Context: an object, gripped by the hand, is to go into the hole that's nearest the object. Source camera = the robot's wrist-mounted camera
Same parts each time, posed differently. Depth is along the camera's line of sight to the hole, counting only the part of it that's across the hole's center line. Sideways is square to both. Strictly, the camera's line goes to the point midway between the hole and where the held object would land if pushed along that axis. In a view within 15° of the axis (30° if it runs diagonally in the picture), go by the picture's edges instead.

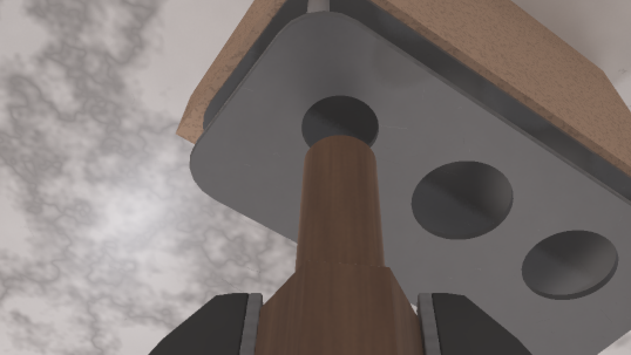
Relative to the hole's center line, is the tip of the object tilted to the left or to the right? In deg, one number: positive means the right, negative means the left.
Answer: 0
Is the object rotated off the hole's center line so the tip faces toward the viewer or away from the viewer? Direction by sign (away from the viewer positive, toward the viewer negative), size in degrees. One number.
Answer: 0
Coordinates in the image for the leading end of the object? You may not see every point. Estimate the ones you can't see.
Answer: (340, 160)
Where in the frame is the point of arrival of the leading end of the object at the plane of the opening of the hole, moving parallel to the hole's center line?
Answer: (340, 128)
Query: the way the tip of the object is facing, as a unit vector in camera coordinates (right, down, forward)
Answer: [0.00, -0.45, 0.89]

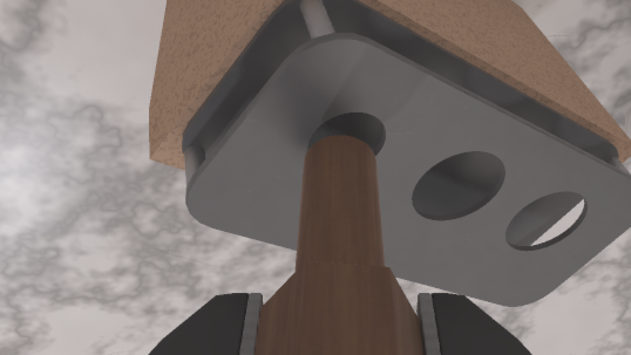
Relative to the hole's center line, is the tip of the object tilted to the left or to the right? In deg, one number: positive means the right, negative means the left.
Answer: 11
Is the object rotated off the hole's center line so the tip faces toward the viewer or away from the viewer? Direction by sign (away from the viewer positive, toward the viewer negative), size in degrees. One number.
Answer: 13
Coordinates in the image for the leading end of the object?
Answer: (340, 160)
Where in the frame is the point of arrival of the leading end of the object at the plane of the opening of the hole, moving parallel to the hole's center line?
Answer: (334, 144)
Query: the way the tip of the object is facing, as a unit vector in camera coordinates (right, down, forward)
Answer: [0.00, -0.45, 0.89]

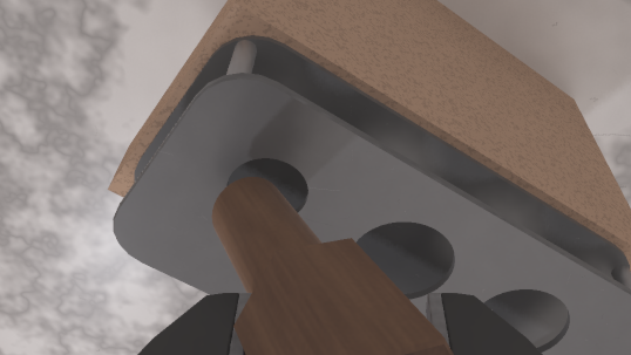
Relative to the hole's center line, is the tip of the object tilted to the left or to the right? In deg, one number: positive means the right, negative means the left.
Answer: -20
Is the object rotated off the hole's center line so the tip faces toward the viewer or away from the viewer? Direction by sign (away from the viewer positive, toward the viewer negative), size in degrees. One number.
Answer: 21
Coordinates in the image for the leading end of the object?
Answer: (245, 208)
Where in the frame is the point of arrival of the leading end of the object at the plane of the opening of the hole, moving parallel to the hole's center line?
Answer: (248, 195)
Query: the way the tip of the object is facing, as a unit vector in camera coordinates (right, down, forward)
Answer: [-0.40, -0.16, 0.90]

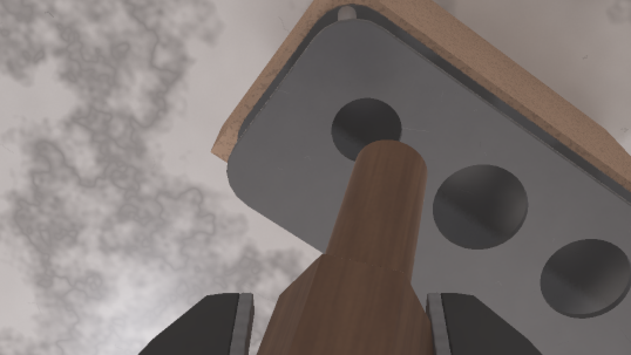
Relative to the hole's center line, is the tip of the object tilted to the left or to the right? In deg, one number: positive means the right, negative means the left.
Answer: 14
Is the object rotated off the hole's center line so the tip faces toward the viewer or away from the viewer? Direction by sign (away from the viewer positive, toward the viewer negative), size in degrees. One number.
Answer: -8
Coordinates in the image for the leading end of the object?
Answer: (392, 165)
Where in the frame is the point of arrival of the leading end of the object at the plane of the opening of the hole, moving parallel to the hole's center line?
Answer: (384, 120)
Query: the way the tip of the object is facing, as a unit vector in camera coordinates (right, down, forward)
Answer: [0.22, -0.42, 0.88]

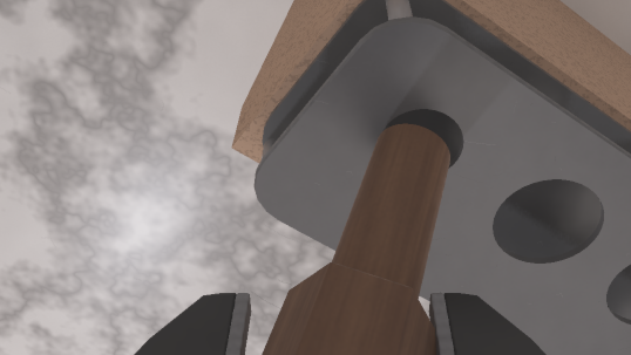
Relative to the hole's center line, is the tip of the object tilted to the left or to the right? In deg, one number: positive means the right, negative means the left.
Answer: 19
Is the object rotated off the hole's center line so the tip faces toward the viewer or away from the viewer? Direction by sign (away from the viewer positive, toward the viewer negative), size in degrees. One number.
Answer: -4
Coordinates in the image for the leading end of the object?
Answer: (414, 147)
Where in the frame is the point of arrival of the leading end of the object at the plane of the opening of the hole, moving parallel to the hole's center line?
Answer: (413, 141)
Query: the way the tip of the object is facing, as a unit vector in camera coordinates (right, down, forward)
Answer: [0.30, -0.55, 0.78]

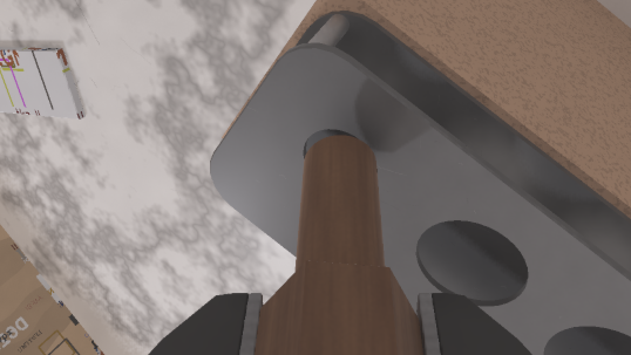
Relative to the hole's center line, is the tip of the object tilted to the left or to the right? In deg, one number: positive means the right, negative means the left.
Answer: -19
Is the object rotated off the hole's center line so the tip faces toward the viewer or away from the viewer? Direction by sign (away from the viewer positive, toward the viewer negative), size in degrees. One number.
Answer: 10
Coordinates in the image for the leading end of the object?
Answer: (340, 160)
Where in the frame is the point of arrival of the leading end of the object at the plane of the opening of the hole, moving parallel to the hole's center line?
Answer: (348, 147)
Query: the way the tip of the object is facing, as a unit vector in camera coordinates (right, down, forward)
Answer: [0.00, -0.45, 0.89]

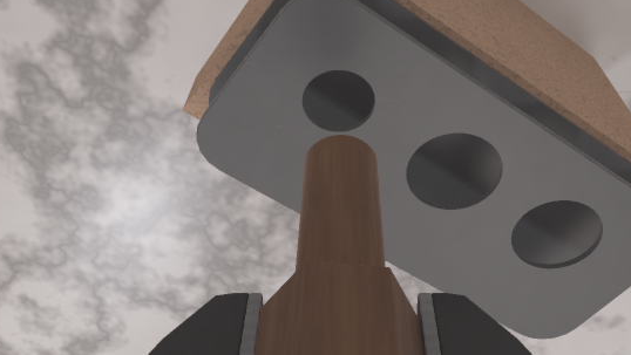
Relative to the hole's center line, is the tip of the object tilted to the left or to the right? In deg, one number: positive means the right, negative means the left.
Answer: 0
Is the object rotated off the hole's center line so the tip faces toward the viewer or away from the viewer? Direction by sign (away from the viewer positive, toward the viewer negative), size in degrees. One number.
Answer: 0
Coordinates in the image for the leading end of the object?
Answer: (340, 159)
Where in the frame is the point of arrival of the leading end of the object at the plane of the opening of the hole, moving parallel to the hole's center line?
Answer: (340, 104)
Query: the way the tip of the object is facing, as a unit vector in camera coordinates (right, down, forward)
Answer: [0.00, -0.45, 0.89]

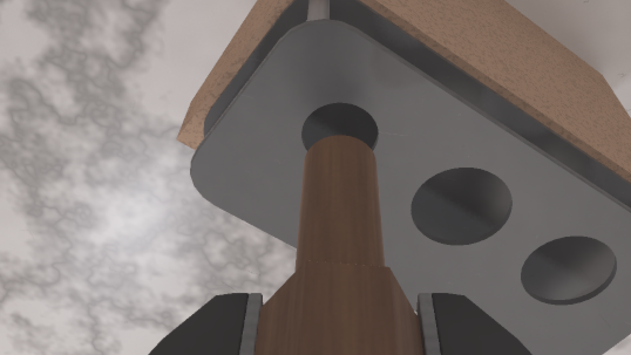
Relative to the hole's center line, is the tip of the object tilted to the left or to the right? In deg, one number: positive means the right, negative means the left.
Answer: 0
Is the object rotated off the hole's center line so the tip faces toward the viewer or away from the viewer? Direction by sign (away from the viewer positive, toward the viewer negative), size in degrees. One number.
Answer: 0
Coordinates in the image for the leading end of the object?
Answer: (340, 160)
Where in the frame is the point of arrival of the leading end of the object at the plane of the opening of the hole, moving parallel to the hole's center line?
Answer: (340, 128)
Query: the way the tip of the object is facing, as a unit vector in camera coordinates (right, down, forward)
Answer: [0.00, -0.45, 0.89]
